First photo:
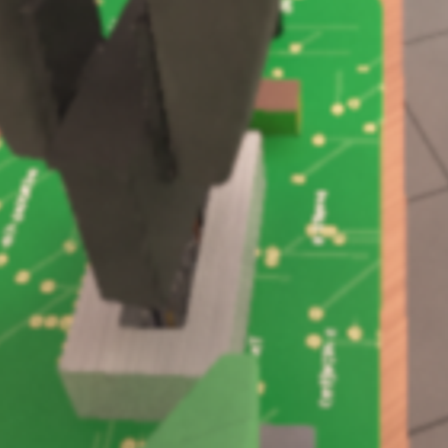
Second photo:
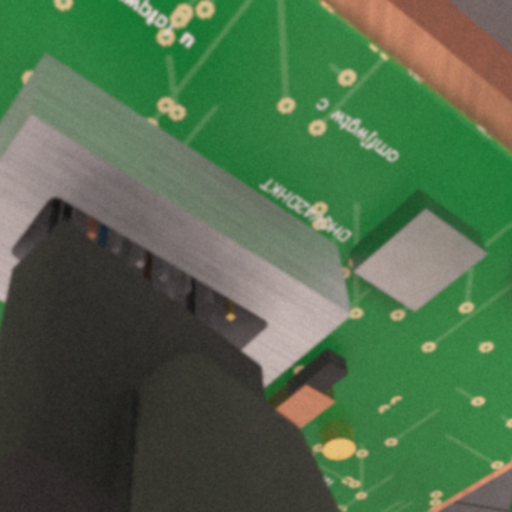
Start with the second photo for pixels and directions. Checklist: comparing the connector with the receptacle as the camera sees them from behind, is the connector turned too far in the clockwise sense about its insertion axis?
Yes
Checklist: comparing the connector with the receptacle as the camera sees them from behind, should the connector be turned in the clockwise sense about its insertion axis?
No
